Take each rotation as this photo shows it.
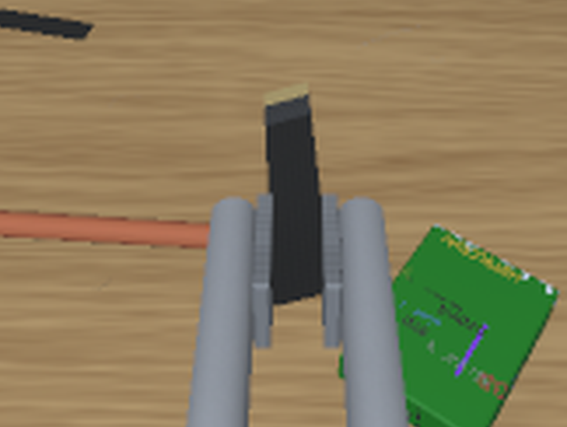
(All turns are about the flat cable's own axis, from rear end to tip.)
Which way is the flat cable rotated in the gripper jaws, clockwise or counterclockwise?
counterclockwise
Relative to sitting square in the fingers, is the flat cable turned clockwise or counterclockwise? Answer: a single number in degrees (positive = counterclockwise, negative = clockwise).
+16
